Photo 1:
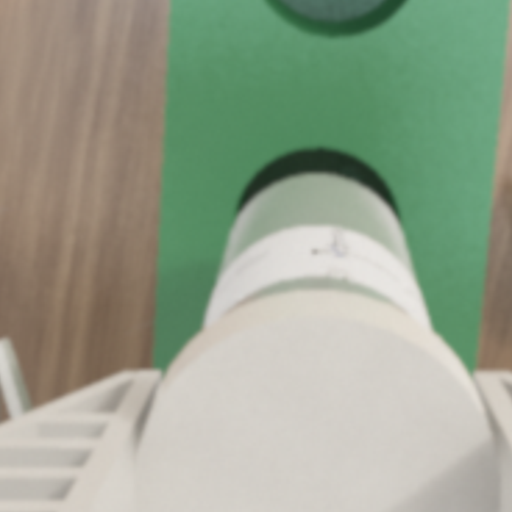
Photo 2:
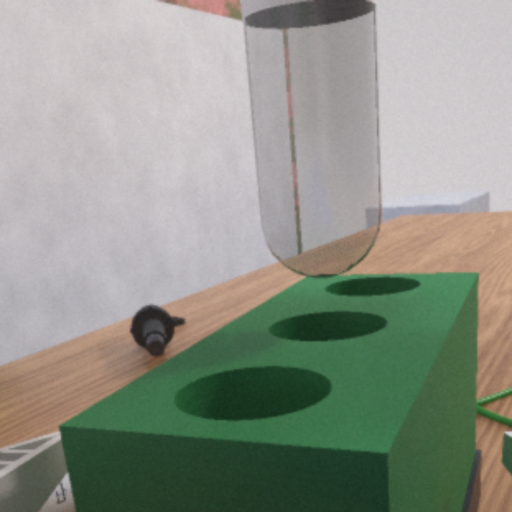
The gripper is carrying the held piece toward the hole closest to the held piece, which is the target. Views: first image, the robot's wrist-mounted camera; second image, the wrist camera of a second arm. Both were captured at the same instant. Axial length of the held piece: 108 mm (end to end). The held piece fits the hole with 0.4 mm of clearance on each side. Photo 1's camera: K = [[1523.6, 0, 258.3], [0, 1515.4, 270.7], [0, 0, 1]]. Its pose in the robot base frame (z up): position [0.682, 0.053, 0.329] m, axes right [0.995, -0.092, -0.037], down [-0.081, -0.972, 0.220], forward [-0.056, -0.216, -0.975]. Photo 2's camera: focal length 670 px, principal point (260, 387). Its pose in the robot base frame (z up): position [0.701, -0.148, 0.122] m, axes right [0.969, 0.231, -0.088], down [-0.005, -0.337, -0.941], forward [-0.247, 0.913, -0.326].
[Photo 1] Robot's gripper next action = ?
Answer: It's lined up and straight, so guide it straight in.
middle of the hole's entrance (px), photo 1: (316, 230)
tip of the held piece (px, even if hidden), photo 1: (316, 246)
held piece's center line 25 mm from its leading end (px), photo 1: (316, 281)
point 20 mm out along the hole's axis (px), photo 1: (317, 255)
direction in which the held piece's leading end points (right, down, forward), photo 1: [0.04, -0.22, 0.97]
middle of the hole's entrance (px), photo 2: (327, 325)
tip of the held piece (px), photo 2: (324, 276)
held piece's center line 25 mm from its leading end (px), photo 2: (317, 161)
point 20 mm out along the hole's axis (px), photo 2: (322, 238)
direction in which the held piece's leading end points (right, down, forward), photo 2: [0.09, 0.94, 0.33]
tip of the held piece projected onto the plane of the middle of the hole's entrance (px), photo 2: (326, 325)
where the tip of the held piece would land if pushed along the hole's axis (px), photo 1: (316, 231)
